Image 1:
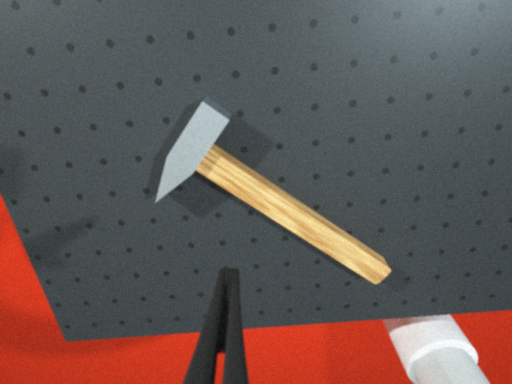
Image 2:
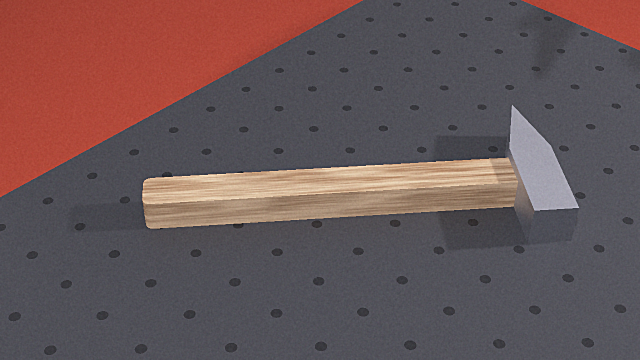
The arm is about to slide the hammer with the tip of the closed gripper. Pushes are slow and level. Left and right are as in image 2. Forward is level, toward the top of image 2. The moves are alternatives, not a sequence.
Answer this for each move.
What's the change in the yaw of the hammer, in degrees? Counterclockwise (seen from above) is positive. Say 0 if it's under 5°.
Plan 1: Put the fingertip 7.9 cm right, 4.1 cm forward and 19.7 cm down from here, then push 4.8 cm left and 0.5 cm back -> 0
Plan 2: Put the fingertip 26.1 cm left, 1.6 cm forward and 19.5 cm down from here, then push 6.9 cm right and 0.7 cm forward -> 0
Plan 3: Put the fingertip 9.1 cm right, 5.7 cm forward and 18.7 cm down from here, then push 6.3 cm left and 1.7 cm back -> 0
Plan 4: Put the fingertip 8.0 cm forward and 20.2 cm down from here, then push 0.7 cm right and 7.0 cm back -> 37
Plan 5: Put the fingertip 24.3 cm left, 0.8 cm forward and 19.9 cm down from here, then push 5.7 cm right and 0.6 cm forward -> 0
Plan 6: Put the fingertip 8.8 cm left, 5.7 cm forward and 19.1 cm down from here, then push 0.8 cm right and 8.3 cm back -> 31
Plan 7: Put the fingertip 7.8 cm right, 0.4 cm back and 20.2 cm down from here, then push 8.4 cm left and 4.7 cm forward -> -21
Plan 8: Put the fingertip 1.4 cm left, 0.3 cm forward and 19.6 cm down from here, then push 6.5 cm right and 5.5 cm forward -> 17
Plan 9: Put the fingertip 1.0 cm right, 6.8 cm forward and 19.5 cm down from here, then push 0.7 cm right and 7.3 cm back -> 30
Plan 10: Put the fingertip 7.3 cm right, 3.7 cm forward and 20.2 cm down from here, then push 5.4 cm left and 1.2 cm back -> -10
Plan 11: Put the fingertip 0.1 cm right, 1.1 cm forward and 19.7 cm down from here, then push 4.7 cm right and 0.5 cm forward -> 28
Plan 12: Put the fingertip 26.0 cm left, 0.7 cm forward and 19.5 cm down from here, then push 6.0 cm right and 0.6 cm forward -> 0
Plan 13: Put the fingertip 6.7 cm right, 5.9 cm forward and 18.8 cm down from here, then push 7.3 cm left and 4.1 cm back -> 0
